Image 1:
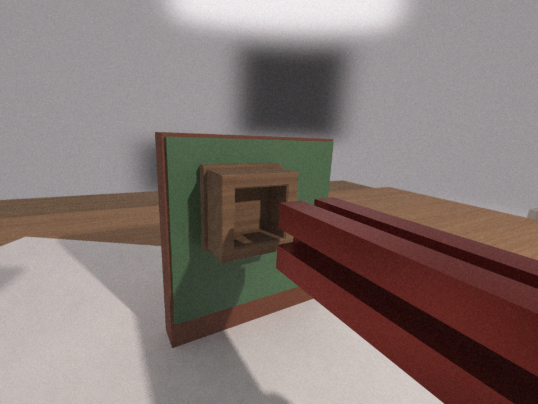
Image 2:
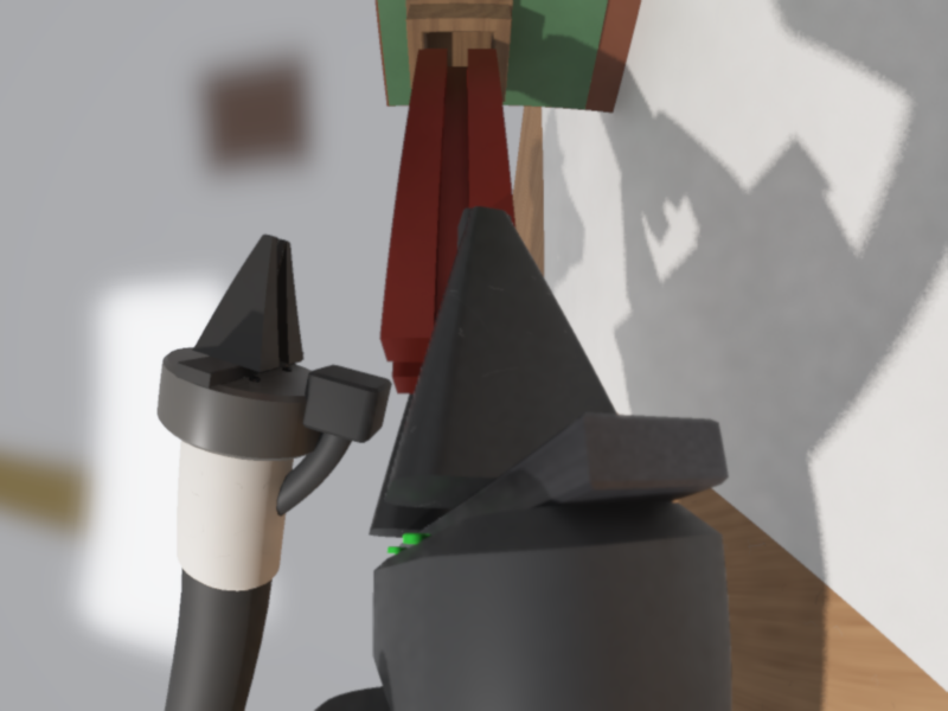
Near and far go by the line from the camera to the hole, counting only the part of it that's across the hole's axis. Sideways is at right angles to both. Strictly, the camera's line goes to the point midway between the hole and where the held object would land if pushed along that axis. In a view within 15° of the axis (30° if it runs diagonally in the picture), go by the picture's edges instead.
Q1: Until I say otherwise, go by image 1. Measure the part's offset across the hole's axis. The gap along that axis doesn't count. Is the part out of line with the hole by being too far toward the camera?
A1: No

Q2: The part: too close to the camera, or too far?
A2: Too far

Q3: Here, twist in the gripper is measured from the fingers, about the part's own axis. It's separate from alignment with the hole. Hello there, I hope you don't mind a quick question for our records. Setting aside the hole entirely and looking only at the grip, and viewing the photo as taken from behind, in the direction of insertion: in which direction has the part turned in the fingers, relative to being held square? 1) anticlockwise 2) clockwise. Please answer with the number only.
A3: 1

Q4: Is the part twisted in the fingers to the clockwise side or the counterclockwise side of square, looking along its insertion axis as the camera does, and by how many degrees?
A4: the counterclockwise side, 13 degrees

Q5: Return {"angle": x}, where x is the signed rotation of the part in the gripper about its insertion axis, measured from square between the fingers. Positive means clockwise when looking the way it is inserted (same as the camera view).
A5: {"angle": -13}

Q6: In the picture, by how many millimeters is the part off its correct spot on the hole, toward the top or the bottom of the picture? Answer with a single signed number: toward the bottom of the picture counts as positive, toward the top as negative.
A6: -3.4 mm

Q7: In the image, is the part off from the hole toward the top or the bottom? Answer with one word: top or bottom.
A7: top

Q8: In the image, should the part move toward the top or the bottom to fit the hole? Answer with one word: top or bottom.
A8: bottom
